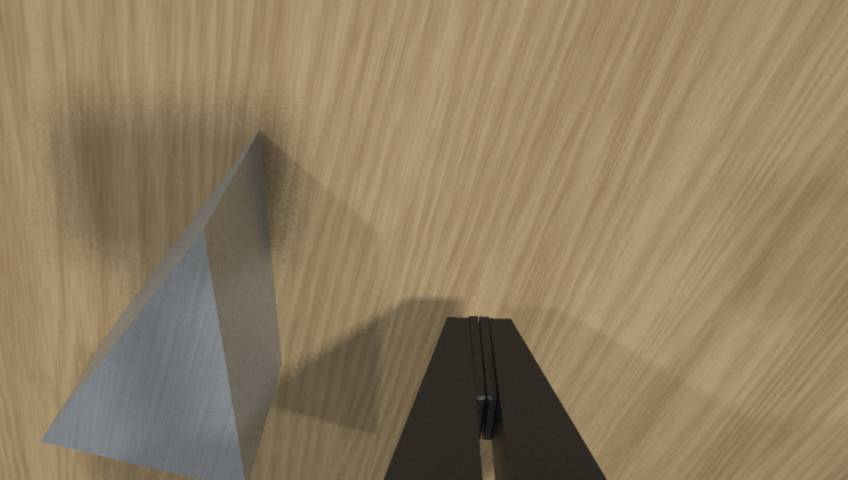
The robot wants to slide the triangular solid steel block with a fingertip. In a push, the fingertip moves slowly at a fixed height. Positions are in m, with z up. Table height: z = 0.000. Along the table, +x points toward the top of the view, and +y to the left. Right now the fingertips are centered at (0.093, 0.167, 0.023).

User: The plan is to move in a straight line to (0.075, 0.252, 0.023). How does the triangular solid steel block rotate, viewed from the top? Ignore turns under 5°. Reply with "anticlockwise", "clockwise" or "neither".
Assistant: clockwise

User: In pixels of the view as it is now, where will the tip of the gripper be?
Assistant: (135, 388)

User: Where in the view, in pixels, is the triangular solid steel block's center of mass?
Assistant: (193, 334)

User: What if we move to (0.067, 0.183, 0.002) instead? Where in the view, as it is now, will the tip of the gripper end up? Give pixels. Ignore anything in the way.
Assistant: (412, 354)
